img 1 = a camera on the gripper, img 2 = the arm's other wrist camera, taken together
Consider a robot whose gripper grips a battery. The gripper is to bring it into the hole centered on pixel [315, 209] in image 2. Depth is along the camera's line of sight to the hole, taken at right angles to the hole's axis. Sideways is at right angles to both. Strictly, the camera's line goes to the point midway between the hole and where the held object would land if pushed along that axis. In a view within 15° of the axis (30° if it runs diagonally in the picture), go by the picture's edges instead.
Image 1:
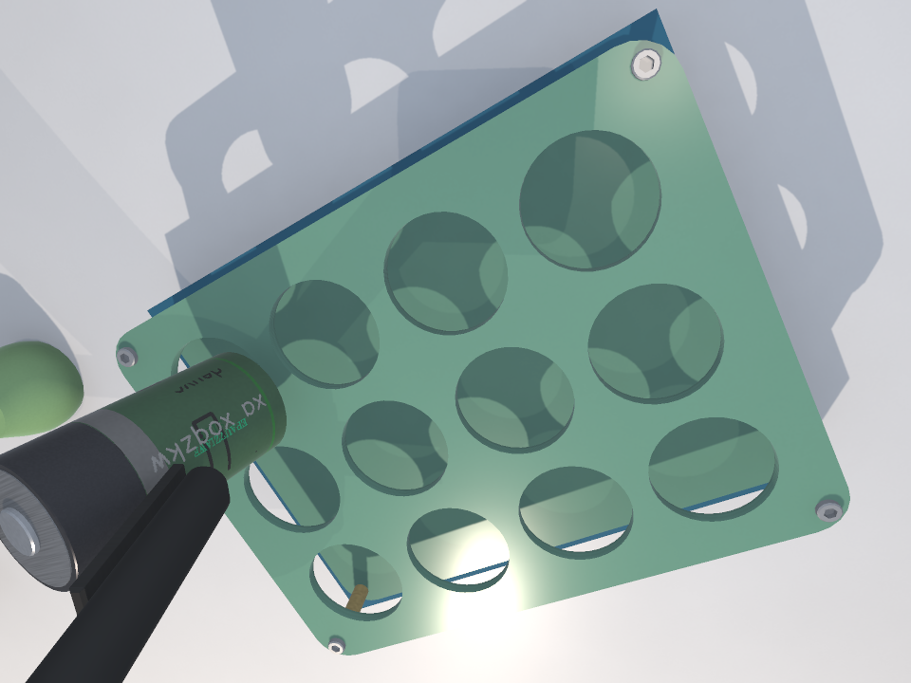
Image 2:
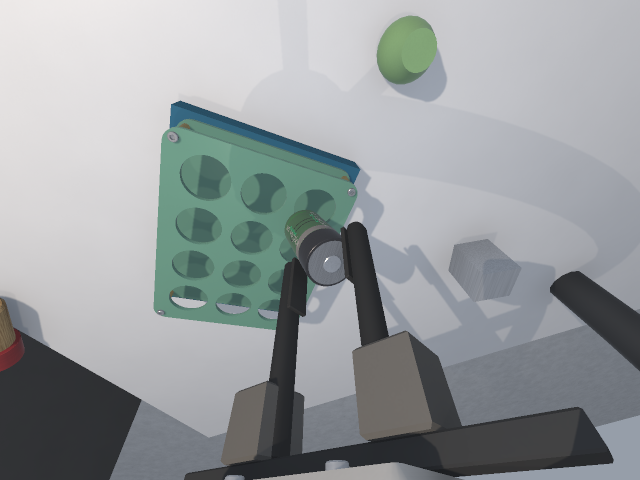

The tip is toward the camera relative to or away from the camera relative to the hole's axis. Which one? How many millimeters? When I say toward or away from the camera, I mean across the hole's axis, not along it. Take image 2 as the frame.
Away, 8 mm
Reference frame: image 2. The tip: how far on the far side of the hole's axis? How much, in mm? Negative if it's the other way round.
8
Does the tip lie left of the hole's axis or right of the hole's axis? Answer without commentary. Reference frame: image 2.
Left
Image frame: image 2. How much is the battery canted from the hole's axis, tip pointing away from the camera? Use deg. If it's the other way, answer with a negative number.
10
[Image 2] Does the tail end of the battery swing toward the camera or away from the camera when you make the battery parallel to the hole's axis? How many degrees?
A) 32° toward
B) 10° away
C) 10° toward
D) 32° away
B
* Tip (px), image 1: [245, 401]
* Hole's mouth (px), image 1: [220, 387]
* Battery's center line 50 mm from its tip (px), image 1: [23, 529]
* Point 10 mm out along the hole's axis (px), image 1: [197, 405]
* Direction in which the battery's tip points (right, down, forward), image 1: [0.44, -0.34, 0.83]
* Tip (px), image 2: [304, 228]
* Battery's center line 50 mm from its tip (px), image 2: [331, 263]
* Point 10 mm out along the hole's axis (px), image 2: [316, 216]
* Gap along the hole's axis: 9 mm
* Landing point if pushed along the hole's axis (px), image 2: [303, 222]
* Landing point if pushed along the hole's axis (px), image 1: [263, 386]
